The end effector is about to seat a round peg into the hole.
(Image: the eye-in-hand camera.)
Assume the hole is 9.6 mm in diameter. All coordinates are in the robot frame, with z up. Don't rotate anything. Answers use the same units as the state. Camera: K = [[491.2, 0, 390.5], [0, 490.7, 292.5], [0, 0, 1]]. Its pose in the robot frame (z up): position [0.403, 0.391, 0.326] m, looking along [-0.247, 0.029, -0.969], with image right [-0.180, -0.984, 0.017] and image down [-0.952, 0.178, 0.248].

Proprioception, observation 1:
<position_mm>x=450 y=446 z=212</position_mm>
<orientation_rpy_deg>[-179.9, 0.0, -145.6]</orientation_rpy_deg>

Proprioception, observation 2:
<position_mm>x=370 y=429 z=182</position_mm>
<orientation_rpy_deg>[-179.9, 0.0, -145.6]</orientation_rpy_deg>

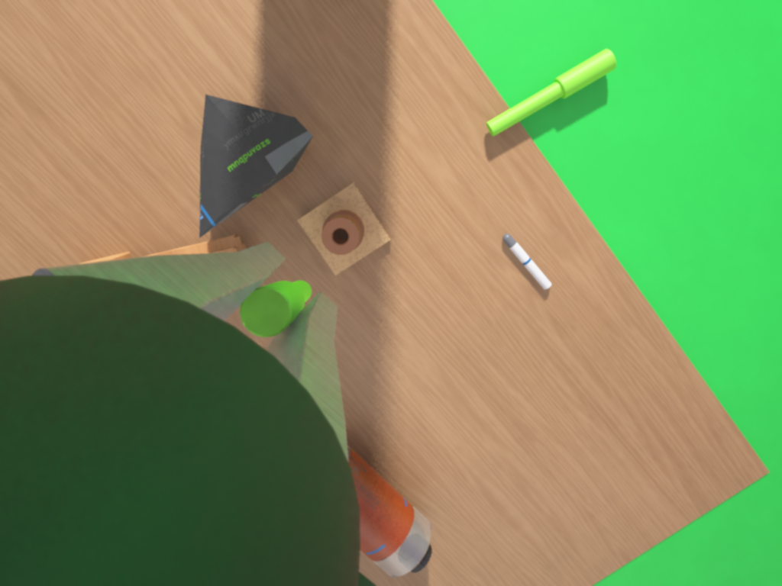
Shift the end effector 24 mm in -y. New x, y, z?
x=370 y=405 z=182

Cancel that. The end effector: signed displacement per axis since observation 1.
x=-80 y=-17 z=-30
